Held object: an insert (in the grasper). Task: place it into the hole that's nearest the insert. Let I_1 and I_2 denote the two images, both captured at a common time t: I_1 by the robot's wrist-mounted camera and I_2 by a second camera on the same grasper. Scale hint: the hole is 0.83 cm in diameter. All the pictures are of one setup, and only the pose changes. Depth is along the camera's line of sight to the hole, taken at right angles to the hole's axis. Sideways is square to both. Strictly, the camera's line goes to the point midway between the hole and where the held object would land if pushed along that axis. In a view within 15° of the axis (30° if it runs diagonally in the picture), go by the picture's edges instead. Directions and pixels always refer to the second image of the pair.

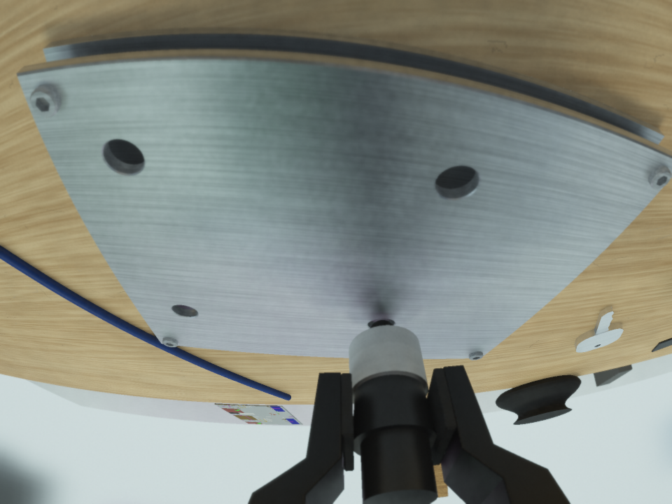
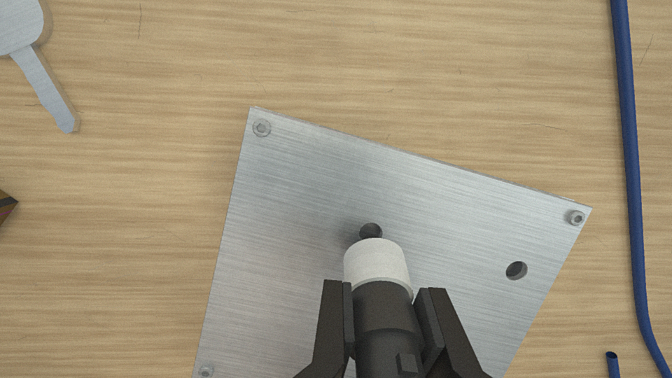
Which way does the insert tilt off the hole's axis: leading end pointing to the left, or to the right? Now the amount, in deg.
9.5° right
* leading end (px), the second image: [370, 240]
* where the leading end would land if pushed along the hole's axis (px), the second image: [370, 238]
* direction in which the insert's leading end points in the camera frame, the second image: [-0.01, -0.58, 0.82]
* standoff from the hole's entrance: 1.7 mm

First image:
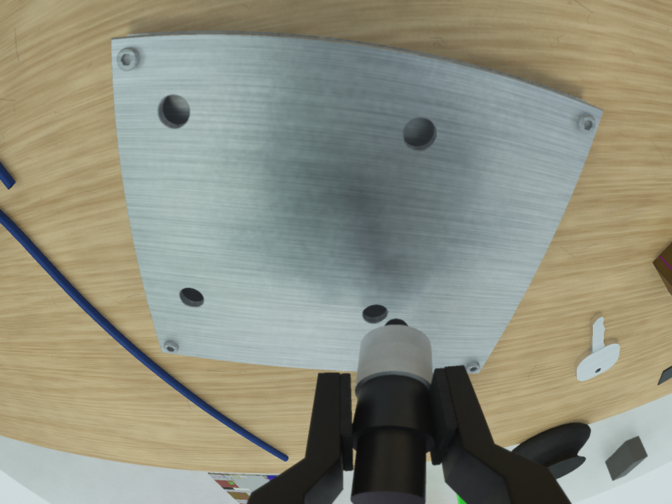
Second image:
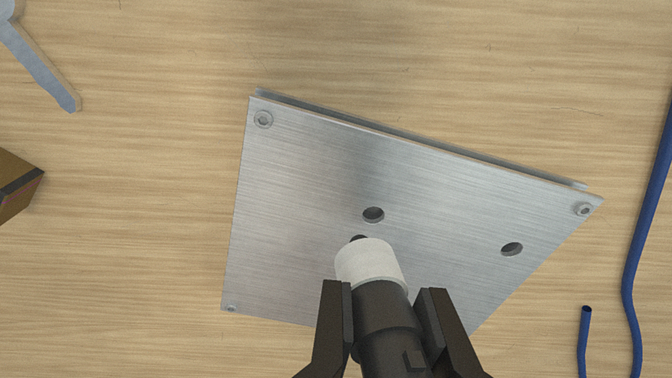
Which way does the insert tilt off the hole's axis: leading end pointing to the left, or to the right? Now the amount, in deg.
8.6° left
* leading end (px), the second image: [358, 241]
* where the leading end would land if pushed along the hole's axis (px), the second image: [357, 223]
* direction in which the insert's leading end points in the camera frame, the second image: [-0.14, -0.57, 0.81]
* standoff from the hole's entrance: 9.7 mm

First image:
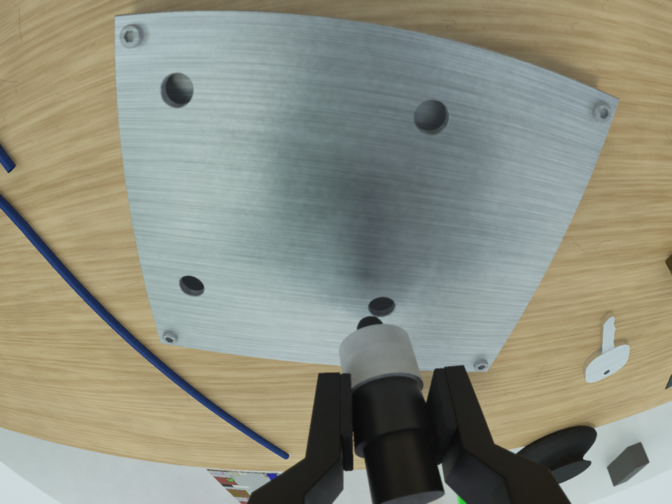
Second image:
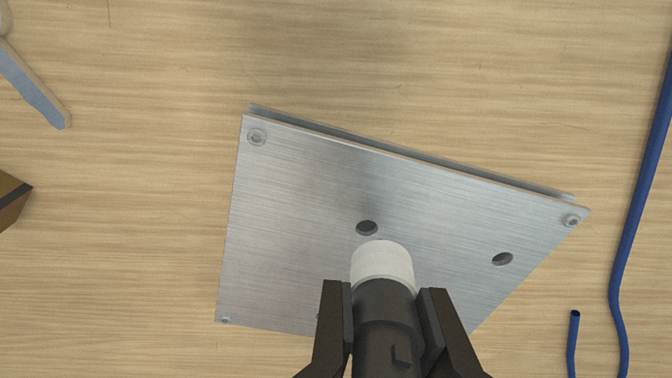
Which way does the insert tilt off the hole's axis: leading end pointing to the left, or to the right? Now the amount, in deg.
5.0° right
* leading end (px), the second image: [380, 245]
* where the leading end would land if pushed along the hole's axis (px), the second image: [377, 231]
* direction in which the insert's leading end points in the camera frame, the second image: [0.10, -0.49, 0.87]
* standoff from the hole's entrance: 7.6 mm

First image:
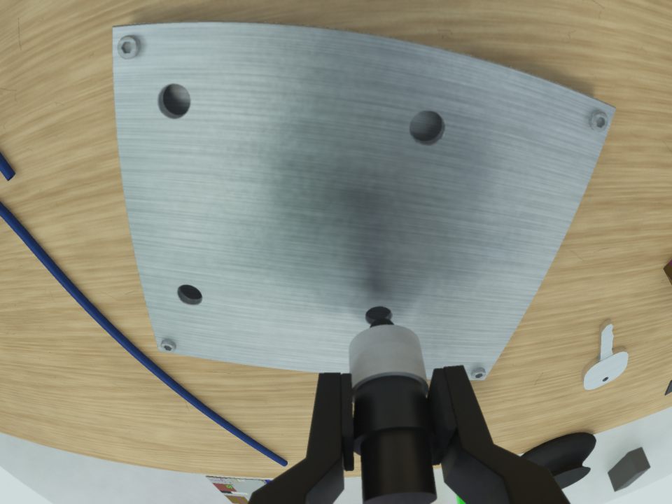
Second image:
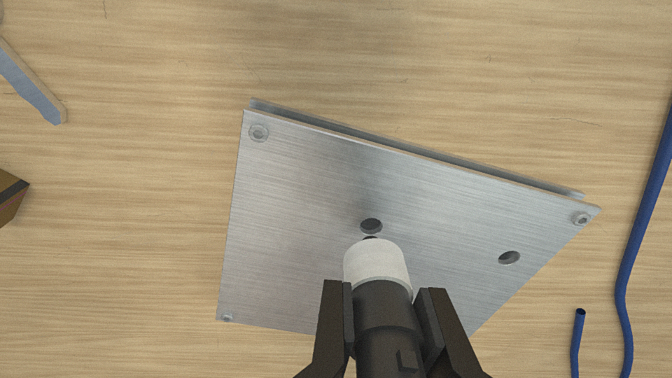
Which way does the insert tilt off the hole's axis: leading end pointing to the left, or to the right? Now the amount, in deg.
0.6° left
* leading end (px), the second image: [370, 242]
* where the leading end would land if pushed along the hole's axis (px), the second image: [368, 230]
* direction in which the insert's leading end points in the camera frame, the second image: [-0.01, -0.55, 0.84]
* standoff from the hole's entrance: 5.9 mm

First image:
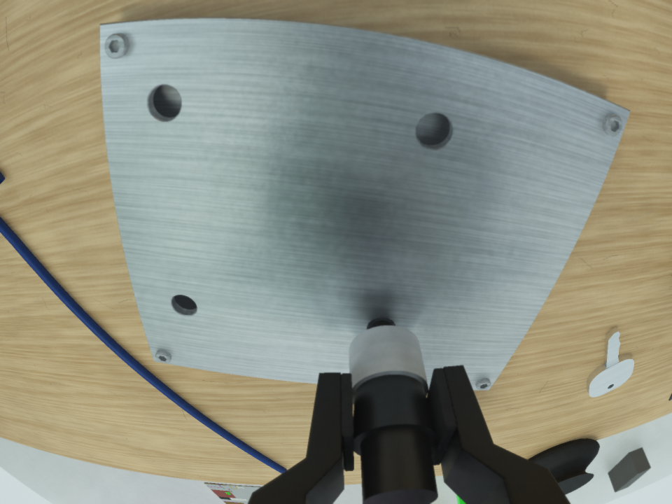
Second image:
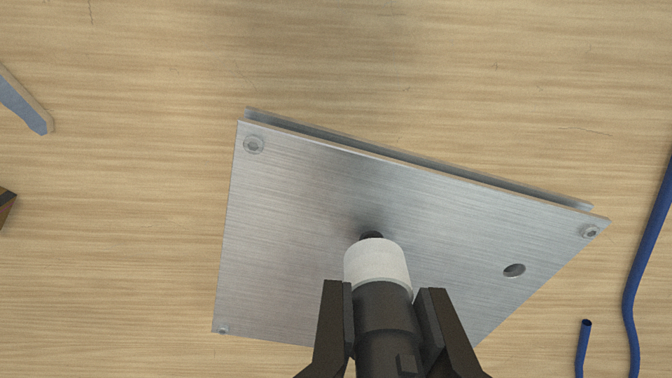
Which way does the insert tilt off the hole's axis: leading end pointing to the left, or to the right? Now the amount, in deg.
0.1° right
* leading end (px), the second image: [371, 240]
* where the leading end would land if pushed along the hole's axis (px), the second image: [370, 239]
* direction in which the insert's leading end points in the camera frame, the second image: [0.00, -0.58, 0.81]
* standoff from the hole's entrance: 0.2 mm
